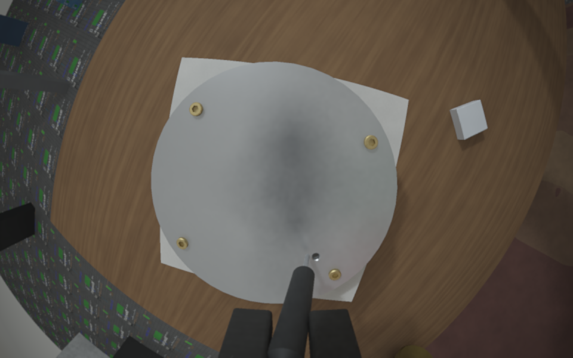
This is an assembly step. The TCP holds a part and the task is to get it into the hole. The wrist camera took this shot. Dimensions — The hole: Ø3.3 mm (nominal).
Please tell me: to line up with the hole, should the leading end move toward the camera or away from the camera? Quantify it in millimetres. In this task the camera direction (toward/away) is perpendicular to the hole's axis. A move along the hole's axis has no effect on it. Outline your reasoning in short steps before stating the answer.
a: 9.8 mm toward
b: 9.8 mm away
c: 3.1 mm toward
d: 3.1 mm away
Leading end at (307, 253), hole at (315, 256)
Gap along the axis ≈ 1.5 mm
Pushed straight in, it lands at (307, 251)
Its miss has a component of 6.1 px toward the camera
Scale that way ≈ 1.97 px/mm
Offset = 6.1 / 1.97 = 3.1 mm
=> d
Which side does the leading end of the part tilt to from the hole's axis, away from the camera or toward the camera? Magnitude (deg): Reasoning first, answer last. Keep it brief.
Leading end at (307, 253)
50 mm back along its center line: (291, 333)
If it were straight, that would be at (319, 345)
The difference has a component of 13.9 px toward the camera
At about 2.5 px/mm, that's 13.9 / 2.5 = 5.6 mm
Its back end leans asin(5.6 / 50) = 6° that way, so its leading end points away from the camera
=> away, 6°
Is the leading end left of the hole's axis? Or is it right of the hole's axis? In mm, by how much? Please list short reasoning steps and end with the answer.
Leading end at (307, 253), hole at (315, 256)
Gap along the axis ≈ 1.5 mm
Pushed straight in, it lands at (307, 251)
Its miss has a component of 7.3 px left
Scale that way ≈ 2.3 px/mm
Offset = 7.3 / 2.3 = 3.2 mm
=> left, 3.2 mm
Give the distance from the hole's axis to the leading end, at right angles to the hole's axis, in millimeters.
4.4 mm
